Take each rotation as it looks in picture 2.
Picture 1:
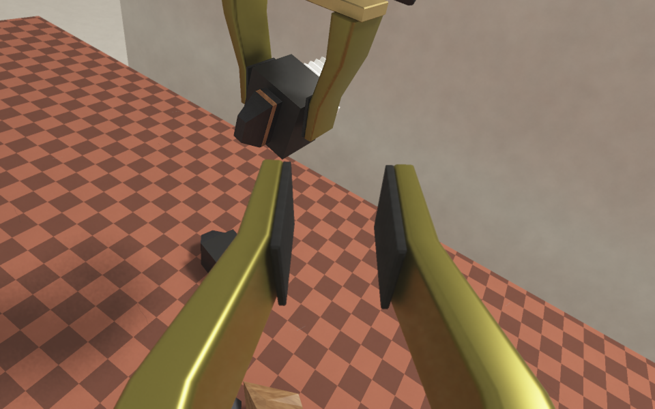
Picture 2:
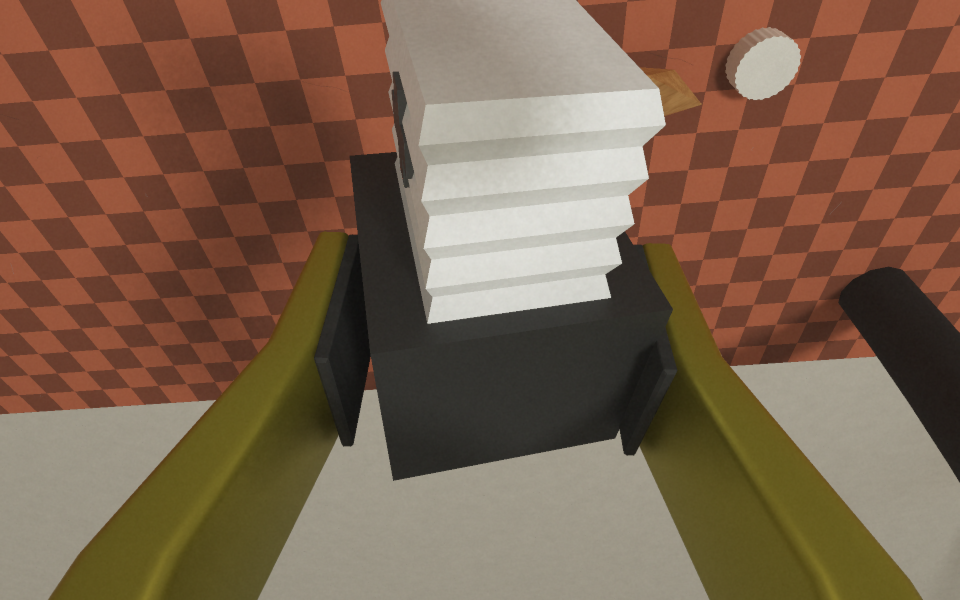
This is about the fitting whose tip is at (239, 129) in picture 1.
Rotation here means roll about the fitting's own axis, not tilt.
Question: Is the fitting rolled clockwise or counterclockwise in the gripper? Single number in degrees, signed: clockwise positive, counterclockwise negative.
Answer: -14
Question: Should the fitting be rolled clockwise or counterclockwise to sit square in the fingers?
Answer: Clockwise
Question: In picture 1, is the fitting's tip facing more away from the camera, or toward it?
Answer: Toward
